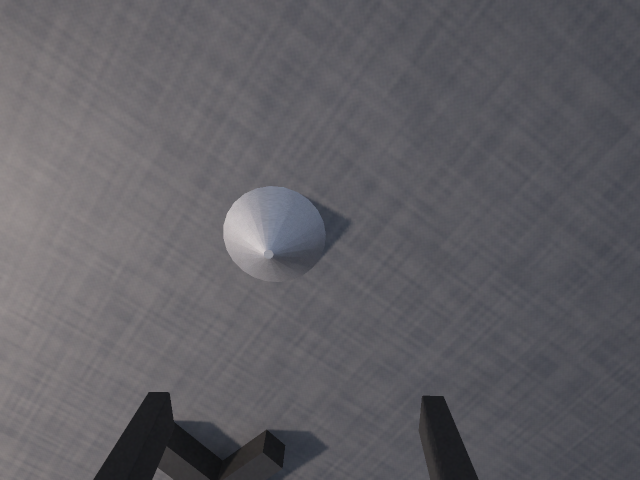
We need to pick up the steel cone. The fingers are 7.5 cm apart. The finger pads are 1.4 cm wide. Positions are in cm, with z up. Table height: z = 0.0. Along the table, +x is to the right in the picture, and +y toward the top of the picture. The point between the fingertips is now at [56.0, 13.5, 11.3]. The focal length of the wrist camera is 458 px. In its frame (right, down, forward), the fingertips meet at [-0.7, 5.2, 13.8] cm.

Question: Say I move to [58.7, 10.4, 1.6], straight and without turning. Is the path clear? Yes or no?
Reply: Yes

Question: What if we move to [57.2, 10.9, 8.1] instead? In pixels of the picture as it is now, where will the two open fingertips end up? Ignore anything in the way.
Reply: [239, 405] and [433, 408]

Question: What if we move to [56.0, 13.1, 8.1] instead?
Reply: [201, 356] and [403, 359]

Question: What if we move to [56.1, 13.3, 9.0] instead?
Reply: [196, 369] and [411, 371]
